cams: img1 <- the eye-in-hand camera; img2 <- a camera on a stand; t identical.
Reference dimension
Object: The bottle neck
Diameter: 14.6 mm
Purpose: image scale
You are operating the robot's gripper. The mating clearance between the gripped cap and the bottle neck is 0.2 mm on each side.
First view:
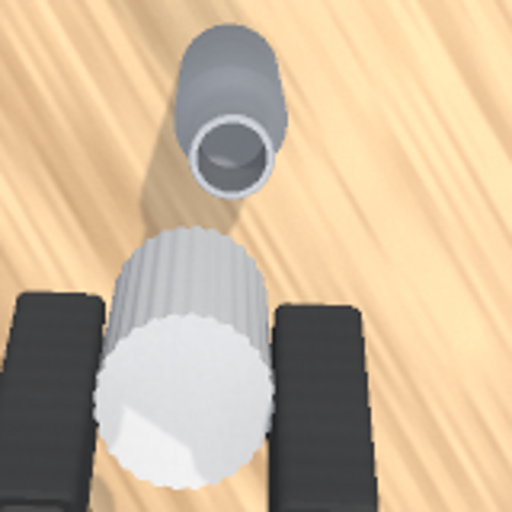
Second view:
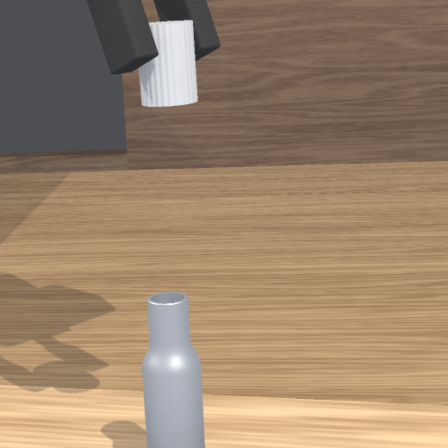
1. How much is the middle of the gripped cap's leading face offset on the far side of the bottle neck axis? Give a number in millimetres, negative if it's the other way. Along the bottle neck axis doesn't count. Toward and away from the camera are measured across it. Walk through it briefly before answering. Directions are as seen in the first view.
The first view: leading end at (190, 301), bottle neck at (231, 157)
The second view: leading end at (169, 102), bottle neck at (167, 297)
Let g be the gap along the axis, d the offset away from the first view's camera, and s the offset to the right in the first view
s ≈ -5.6 mm
In the first view it looks 16.9 mm out along the axis: 0.26 g + 0.96 d + 0.04 s = 16.9
In the second view it looks 64.9 mm out along the axis: 0.95 g + 0.22 d - 0.21 s = 64.9
Solving: g = 67.2 mm, d = -0.4 mm
Final answer: -0.4
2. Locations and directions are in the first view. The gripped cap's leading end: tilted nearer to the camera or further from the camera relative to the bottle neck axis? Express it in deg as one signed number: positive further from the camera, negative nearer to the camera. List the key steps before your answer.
Leading end at (190, 301)
20 mm back along its center line: (185, 376)
If it were straight, that would be at (186, 370)
The difference has a component of 5.4 px further from the camera
At about 9.2 px/mm, that's 5.4 / 9.2 = 0.6 mm
Its rear end leans asin(0.6 / 20) = 2° that way, so its leading end points nearer to the camera
Final answer: -2
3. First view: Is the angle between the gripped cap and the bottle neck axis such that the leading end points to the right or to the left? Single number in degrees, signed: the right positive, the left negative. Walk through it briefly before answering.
Leading end at (190, 301)
20 mm back along its center line: (185, 376)
If it were straight, that would be at (186, 370)
The difference has a component of 0.4 px to the left
At about 9.32 px/mm, that's 0.4 / 9.32 = 0.0 mm
Its rear end leans asin(0.0 / 20) = 0° that way
Final answer: 0
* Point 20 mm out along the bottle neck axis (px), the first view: (232, 192)
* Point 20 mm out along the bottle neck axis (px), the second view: (164, 242)
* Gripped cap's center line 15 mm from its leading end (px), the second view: (166, 56)
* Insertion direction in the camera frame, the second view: [0.05, 0.94, 0.34]
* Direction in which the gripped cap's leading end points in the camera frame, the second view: [0.07, 0.95, 0.32]
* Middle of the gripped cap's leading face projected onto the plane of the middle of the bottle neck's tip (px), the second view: (179, 293)
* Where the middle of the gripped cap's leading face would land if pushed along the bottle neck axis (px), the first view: (198, 154)
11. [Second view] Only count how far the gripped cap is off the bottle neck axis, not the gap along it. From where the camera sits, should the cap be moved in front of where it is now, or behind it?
in front
